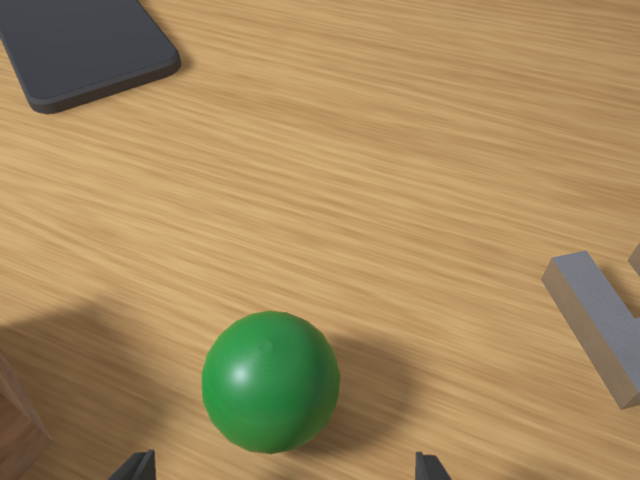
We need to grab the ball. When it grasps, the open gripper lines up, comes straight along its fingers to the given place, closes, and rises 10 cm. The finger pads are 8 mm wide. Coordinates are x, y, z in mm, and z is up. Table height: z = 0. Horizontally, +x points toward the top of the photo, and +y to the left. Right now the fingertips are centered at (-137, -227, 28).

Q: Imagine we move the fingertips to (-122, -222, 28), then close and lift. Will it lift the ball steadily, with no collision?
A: No.

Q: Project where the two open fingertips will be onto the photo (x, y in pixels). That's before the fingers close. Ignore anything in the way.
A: (146, 404) and (387, 406)

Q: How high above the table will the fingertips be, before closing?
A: 28 mm
